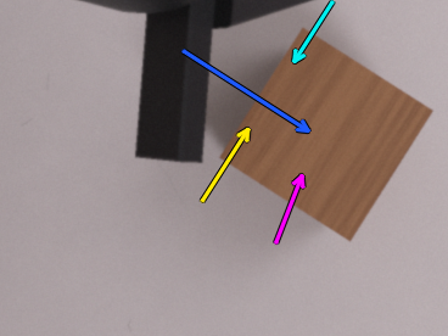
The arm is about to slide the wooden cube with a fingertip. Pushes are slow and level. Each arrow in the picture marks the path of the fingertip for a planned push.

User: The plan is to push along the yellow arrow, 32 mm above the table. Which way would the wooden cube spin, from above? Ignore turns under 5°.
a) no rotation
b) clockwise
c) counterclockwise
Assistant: b

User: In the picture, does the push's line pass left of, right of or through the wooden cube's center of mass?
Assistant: Left of it

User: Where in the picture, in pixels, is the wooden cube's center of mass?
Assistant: (319, 134)

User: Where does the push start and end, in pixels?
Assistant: From (202, 200) to (248, 129)
